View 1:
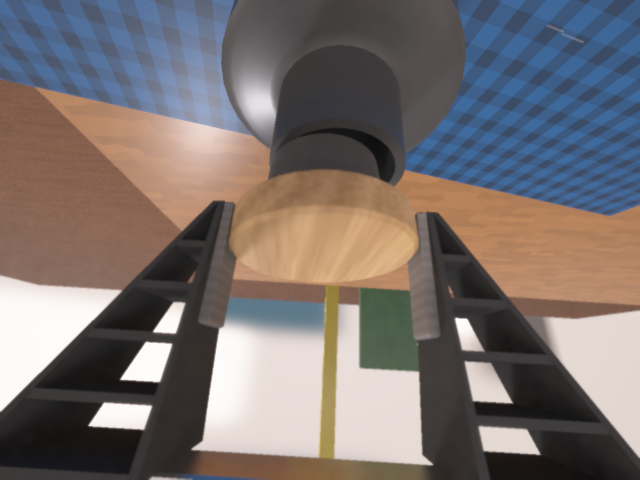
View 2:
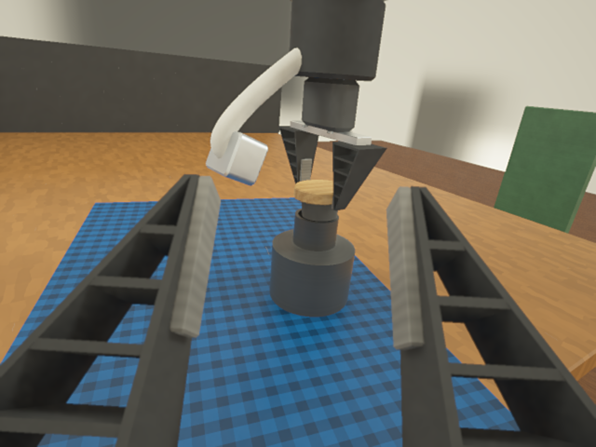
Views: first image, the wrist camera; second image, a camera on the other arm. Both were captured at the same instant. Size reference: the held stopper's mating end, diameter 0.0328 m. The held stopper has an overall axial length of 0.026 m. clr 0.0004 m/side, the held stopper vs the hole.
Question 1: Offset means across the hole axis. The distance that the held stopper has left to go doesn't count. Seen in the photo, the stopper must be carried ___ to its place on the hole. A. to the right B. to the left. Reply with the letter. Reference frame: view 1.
A
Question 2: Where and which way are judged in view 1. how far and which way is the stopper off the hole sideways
4 mm left
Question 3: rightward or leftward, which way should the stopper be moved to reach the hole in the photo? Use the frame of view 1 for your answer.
rightward
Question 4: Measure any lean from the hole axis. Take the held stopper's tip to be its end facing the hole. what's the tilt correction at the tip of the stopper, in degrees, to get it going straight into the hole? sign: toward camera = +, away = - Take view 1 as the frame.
+2°
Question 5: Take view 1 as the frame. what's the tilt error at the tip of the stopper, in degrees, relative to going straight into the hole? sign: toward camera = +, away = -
-2°
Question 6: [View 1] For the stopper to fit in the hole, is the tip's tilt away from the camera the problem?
Yes
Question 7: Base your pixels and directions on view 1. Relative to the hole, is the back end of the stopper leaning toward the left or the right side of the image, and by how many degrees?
Toward the right side, 3 degrees
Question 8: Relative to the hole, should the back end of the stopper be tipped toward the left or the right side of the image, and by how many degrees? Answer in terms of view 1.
Toward the left side, 3 degrees
